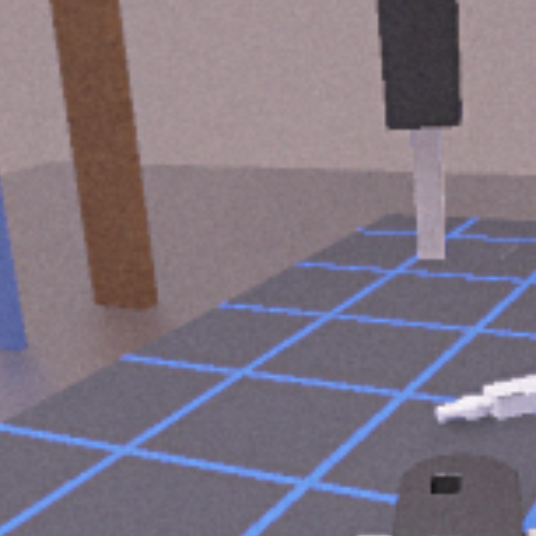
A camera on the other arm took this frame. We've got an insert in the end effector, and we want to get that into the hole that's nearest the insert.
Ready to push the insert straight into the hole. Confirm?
Yes. It's lined up and straight, so slide it straight in.
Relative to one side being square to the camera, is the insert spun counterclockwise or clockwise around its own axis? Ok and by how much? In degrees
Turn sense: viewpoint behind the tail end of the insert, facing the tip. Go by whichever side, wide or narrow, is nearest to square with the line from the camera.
Hard to tell from this view: somewhere between 9.0 degrees clockwise and 35.0 degrees counterclockwise. A closer look or another angle would help.
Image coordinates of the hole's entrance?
(446, 482)
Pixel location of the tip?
(433, 254)
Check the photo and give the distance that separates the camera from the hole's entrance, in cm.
13.0 cm
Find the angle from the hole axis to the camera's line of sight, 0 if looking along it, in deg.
62.9 degrees
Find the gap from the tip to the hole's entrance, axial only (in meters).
0.0288 m
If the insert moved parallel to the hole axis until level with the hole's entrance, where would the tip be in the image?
(446, 482)
